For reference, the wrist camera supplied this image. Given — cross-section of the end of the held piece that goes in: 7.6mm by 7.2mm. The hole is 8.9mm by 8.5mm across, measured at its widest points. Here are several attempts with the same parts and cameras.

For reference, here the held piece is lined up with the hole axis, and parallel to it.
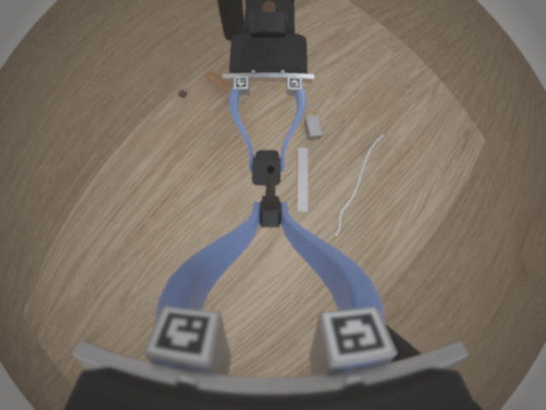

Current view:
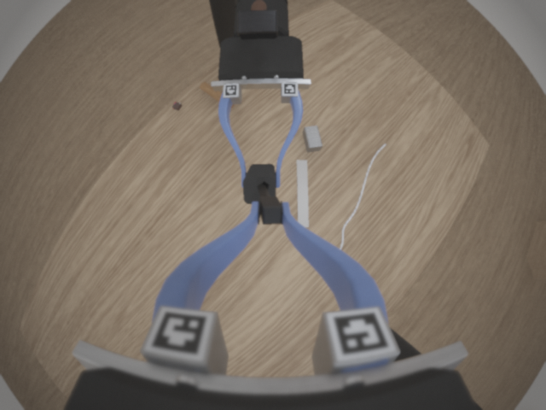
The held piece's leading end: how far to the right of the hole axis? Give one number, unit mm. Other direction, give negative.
-2.6
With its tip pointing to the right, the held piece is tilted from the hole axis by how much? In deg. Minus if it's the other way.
-6
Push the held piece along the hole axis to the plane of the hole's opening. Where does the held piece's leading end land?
(261, 186)

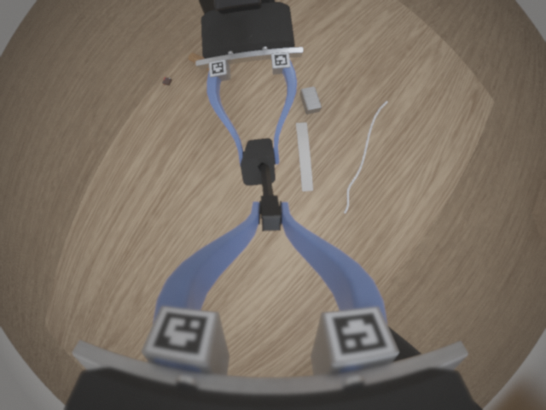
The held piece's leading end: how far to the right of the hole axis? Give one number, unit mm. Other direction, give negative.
1.9
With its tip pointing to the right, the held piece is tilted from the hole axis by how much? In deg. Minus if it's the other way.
-4
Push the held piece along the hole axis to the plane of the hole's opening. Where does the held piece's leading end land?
(264, 166)

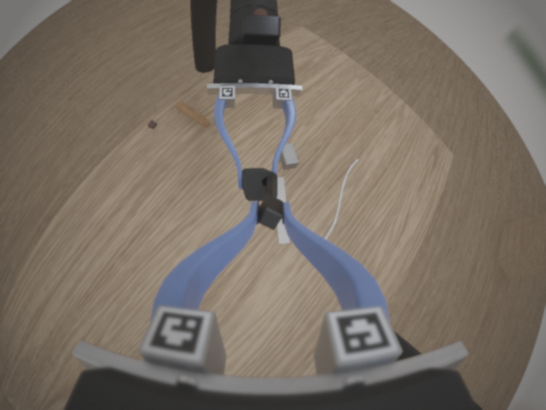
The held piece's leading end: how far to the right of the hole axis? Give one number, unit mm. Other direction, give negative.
3.7
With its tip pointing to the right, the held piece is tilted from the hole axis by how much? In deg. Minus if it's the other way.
9
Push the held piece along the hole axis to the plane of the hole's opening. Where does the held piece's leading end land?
(270, 178)

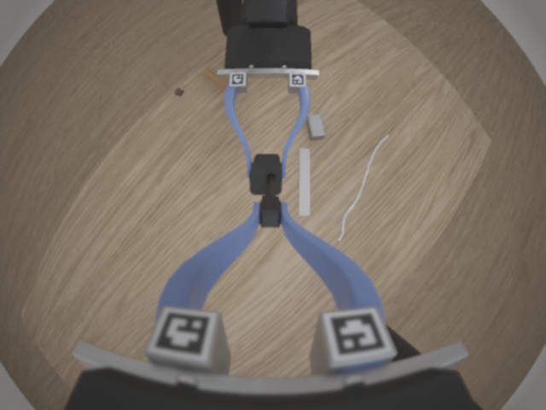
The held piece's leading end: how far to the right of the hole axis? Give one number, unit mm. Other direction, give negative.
-0.1
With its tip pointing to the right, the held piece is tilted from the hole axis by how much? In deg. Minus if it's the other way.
0
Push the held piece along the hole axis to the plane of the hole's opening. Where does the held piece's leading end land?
(270, 177)

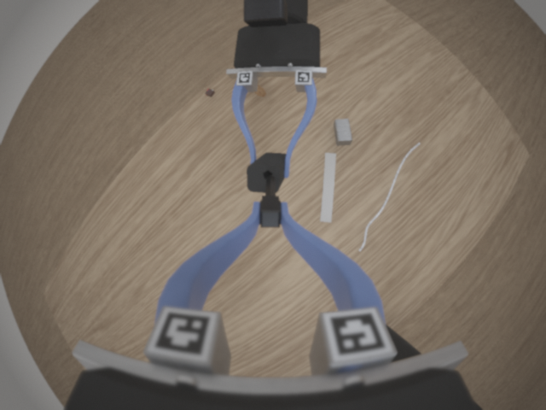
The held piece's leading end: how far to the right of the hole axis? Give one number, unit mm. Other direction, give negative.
2.8
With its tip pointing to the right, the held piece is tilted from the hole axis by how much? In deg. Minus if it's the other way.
-11
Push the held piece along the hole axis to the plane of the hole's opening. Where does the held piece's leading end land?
(270, 178)

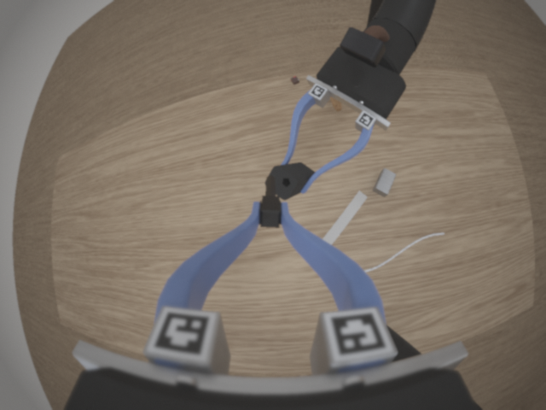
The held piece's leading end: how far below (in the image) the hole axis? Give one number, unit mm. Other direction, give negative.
-7.3
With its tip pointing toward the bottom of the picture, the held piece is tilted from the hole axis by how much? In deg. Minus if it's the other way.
-17
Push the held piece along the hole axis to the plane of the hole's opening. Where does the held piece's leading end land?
(281, 176)
